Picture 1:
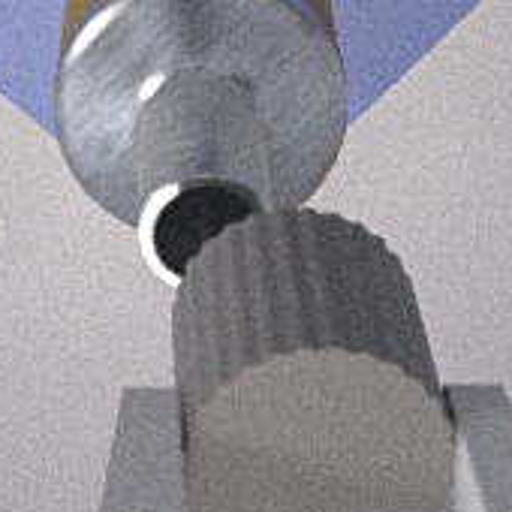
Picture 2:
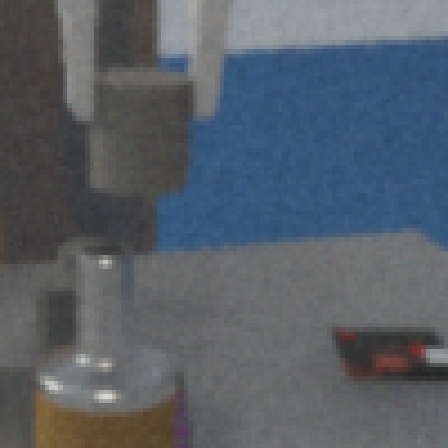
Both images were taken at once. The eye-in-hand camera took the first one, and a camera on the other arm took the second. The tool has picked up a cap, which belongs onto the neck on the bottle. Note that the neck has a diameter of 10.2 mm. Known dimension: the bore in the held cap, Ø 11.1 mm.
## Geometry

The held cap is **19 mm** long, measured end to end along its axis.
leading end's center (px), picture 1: (293, 317)
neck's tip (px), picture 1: (205, 235)
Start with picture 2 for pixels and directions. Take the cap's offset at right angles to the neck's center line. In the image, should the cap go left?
Yes
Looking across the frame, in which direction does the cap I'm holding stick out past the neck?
To the right.
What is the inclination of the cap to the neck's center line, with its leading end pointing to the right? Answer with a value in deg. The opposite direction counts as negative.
-1
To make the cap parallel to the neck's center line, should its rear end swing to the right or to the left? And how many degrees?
1° left
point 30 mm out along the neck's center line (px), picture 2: (104, 84)
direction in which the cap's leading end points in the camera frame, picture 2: [0.01, 0.96, 0.26]
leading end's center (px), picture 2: (138, 182)
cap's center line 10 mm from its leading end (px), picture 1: (306, 394)
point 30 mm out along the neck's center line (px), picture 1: (214, 466)
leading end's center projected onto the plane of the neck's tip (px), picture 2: (138, 249)
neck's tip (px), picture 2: (104, 251)
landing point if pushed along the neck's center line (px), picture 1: (284, 233)
